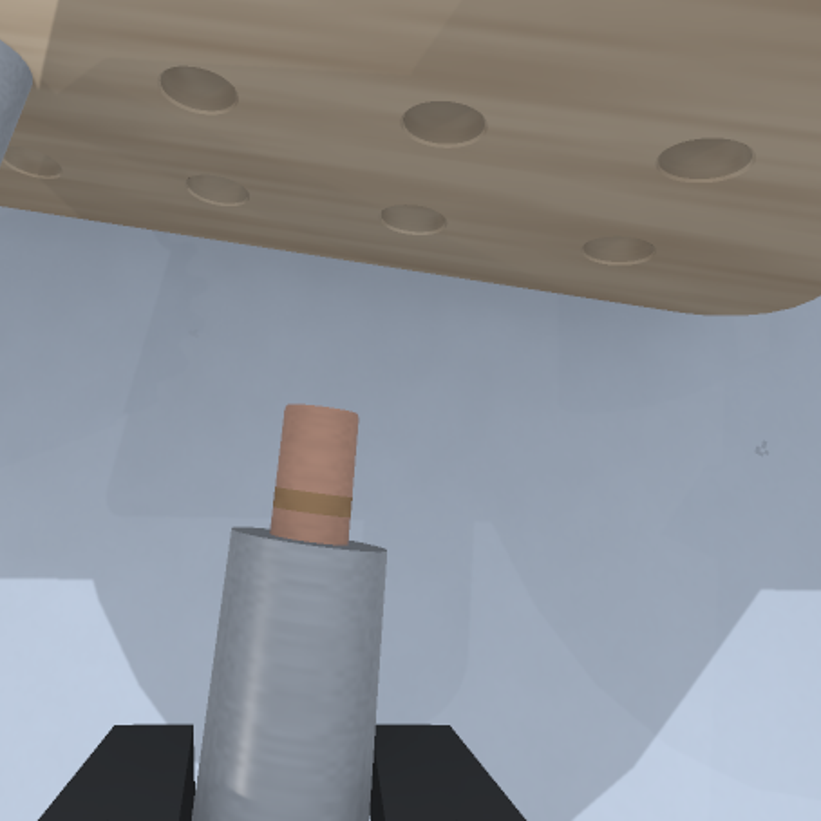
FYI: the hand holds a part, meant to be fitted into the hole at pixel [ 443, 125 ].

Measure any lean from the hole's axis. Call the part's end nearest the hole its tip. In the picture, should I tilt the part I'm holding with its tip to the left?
No
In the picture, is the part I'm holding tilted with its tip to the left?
Yes
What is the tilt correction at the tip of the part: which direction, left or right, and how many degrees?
Right, 2.1°
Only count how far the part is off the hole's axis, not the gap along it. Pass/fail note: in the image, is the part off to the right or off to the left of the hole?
Off to the left
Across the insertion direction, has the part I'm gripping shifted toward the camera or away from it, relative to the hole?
It has shifted away from the camera.
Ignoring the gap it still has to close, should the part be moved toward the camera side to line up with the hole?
Yes
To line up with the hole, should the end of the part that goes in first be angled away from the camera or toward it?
away
